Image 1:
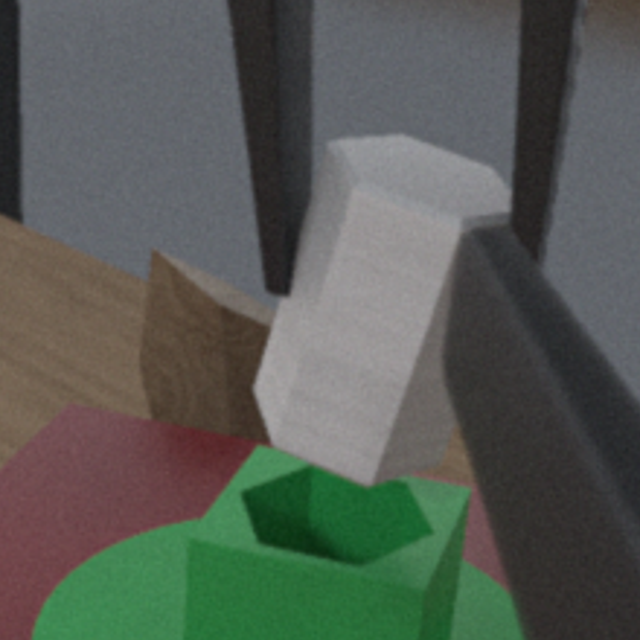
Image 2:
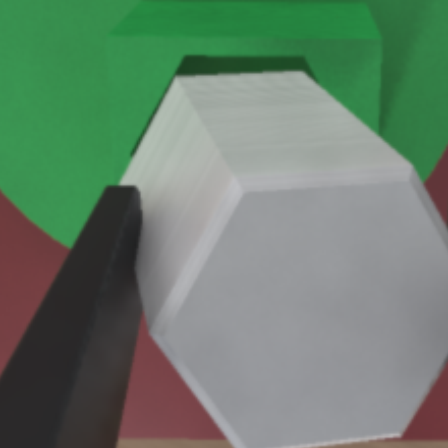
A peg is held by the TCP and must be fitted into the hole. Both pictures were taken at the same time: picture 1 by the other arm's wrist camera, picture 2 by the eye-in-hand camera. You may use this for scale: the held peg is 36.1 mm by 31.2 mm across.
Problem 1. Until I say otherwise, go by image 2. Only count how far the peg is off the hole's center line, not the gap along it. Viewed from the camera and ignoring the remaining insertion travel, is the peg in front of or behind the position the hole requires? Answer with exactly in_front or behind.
in_front
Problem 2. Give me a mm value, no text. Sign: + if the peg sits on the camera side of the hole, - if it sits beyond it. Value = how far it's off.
1
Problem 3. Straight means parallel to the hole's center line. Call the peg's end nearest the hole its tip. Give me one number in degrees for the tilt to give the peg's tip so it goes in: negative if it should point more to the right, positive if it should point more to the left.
-13°
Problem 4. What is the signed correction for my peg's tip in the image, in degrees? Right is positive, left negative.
13°
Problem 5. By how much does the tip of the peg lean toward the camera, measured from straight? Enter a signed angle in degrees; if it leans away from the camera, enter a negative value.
-2°
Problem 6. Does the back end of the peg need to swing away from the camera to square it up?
Yes
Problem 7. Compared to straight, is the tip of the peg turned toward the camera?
No
